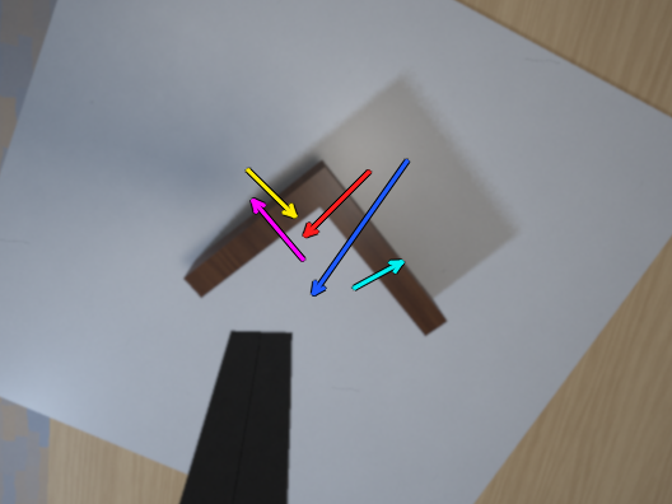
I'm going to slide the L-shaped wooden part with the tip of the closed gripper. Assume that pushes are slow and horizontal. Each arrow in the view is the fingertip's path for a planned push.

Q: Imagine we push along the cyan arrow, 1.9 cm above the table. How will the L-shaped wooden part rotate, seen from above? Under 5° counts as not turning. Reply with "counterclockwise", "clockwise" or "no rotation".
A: counterclockwise
